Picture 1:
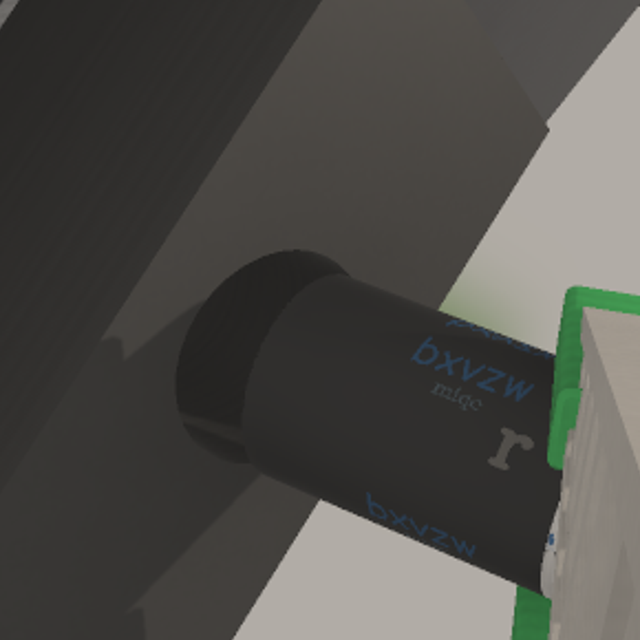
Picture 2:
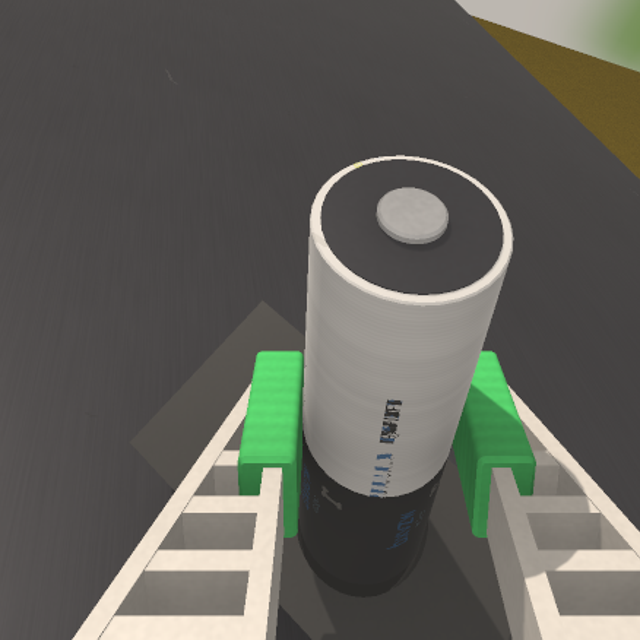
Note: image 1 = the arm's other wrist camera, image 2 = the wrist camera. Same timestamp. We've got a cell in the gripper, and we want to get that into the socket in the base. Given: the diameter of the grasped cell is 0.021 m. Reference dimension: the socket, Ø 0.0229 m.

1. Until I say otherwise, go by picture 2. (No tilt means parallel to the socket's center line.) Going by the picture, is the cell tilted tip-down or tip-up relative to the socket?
tip-down

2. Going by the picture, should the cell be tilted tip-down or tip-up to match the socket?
tip-up

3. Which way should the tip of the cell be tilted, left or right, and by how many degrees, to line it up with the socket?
Right, 2.8 degrees

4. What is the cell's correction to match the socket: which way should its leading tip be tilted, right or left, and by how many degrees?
Right, 2.8 degrees

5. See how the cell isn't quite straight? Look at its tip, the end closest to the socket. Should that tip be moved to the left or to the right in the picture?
Right
